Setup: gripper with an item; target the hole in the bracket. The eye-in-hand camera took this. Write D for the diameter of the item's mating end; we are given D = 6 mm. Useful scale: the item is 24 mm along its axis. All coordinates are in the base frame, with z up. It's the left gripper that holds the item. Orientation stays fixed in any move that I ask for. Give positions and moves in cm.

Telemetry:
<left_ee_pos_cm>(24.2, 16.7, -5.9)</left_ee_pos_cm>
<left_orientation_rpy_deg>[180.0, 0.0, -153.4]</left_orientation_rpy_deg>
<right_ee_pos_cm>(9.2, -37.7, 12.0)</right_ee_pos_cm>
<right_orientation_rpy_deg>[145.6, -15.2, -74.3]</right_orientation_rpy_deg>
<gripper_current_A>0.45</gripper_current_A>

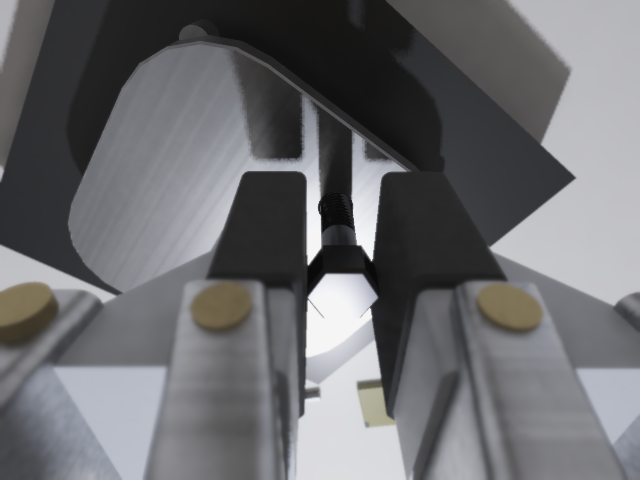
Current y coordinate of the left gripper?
16.7 cm
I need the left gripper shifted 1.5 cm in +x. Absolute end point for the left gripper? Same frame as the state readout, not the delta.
(25.7, 16.7, -5.9)
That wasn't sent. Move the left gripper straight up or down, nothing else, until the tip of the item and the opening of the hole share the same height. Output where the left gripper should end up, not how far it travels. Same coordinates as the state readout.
(24.2, 16.7, -5.9)
